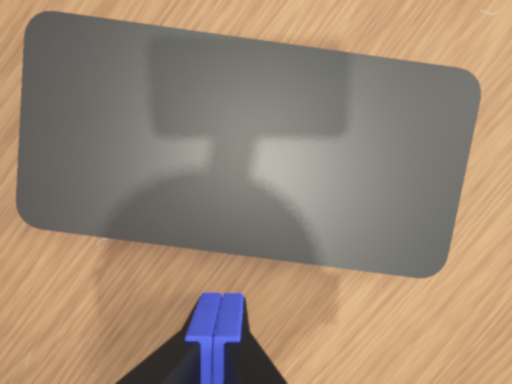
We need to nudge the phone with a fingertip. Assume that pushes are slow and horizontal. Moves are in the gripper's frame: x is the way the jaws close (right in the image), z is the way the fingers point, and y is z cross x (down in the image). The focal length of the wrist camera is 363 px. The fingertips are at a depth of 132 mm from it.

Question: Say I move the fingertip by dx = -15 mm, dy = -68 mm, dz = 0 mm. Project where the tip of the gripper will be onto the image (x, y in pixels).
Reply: (180, 133)

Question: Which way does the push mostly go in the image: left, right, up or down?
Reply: up

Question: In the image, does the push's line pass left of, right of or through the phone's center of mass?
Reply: Left of it

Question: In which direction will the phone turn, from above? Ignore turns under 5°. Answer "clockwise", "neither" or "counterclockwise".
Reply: clockwise
